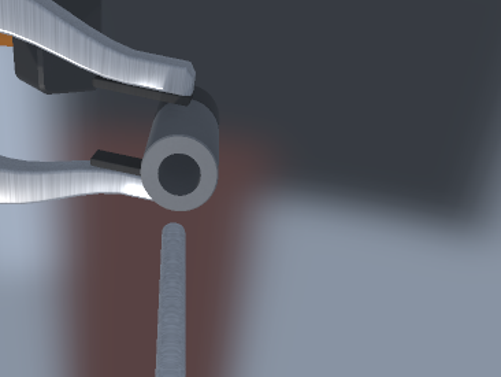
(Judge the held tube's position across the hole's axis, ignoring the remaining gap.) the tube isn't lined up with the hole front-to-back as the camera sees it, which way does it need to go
forward, toward the camera
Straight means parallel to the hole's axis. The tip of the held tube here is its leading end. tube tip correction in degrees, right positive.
3.8
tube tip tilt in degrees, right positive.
-3.8
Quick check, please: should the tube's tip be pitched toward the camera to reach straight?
No
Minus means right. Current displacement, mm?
-0.6 mm
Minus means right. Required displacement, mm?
0.6 mm
